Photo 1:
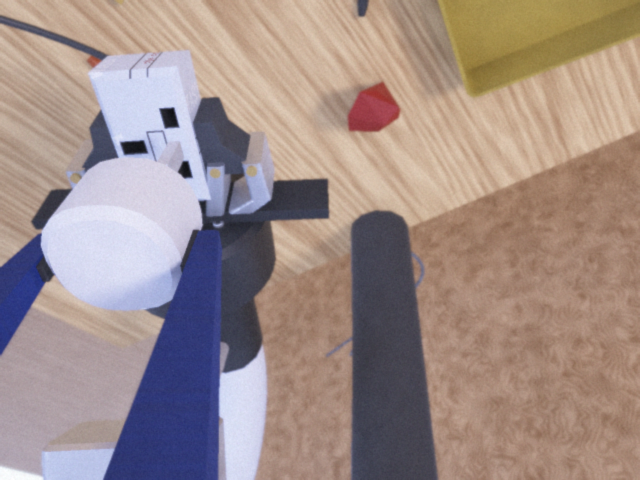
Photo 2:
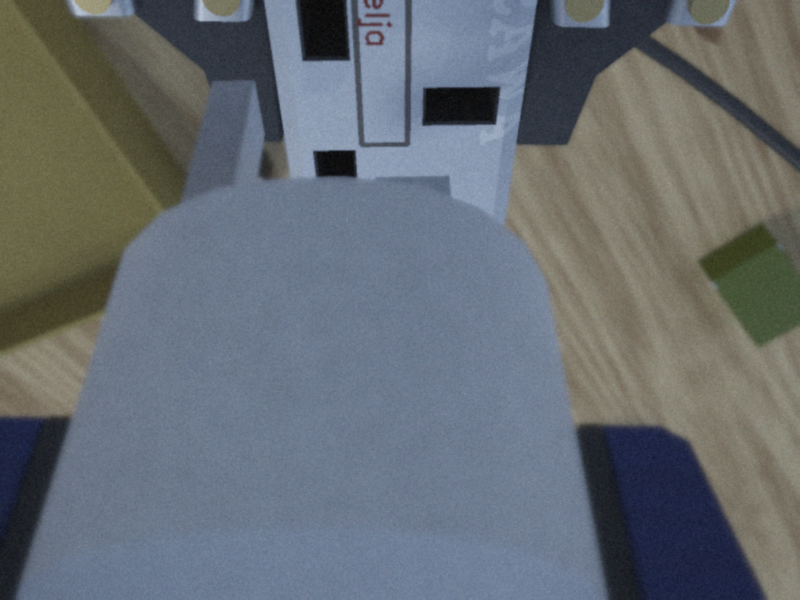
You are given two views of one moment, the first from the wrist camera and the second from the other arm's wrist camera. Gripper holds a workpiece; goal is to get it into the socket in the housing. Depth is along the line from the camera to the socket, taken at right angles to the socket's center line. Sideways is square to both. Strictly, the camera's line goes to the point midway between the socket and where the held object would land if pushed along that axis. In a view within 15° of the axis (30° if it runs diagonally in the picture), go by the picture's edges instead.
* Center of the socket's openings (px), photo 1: [152, 146]
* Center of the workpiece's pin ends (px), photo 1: [159, 178]
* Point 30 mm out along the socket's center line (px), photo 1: [128, 186]
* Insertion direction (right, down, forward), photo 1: [0.00, -0.61, 0.80]
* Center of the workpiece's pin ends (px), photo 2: [343, 188]
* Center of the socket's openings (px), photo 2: [403, 107]
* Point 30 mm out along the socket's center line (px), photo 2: [408, 278]
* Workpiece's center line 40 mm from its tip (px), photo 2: [326, 543]
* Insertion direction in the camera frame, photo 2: [-0.02, -0.76, 0.65]
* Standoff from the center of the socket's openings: 19.7 mm
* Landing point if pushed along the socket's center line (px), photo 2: [349, 85]
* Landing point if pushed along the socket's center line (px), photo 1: [172, 153]
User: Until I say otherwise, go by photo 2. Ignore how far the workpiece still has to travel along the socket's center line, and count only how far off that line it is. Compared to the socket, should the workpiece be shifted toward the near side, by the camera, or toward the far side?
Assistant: Toward the far side, 3.2 mm.
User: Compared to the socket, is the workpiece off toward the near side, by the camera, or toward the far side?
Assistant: Toward the near side, 3.2 mm.
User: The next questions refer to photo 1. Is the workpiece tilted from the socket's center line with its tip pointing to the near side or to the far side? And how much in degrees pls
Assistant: 0 deg
